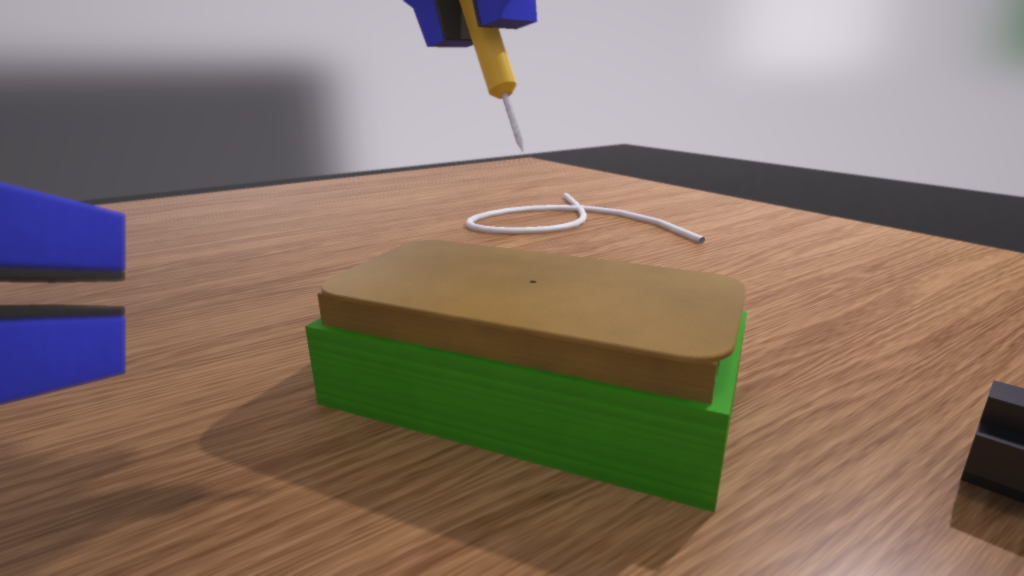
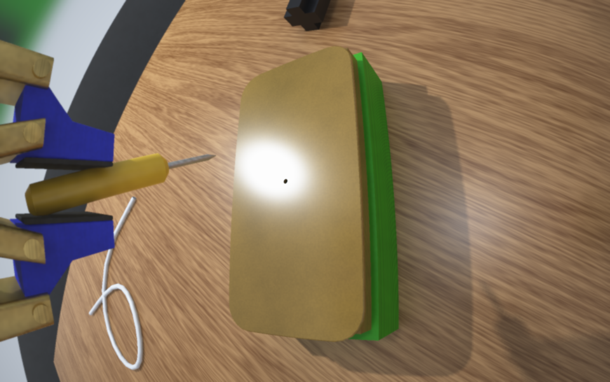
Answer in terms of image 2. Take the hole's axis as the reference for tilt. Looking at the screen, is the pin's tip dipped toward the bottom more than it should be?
No
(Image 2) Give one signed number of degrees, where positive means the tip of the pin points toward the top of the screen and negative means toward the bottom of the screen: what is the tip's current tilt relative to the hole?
29.3
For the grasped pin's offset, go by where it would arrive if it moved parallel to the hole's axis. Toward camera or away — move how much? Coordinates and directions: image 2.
2.6 mm away from the camera.
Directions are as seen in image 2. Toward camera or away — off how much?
2.6 mm toward the camera.
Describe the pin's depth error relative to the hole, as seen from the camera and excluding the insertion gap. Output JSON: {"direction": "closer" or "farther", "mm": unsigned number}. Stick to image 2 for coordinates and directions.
{"direction": "closer", "mm": 2.6}
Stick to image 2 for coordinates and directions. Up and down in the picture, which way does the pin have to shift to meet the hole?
Up
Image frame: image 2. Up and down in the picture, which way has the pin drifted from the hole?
Down
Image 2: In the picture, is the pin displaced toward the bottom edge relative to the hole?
Yes
